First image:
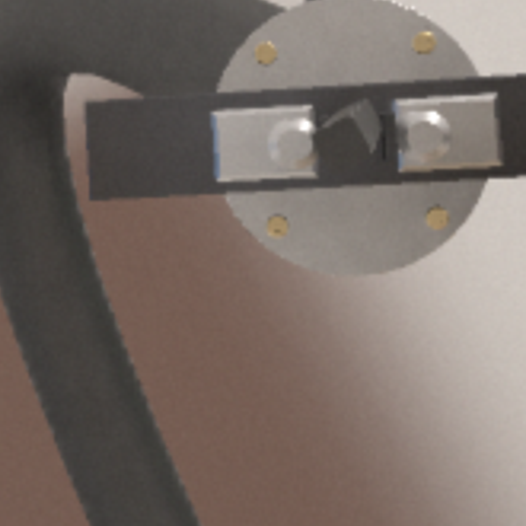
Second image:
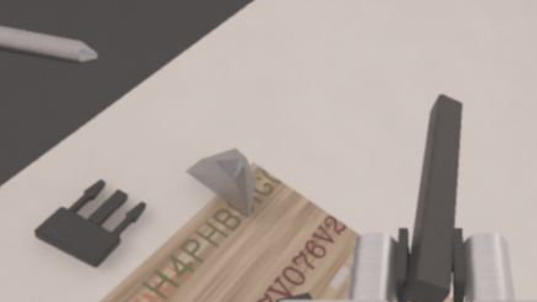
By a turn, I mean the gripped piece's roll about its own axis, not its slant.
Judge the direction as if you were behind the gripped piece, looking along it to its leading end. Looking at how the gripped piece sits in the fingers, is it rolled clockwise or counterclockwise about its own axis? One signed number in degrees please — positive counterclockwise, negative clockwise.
-25
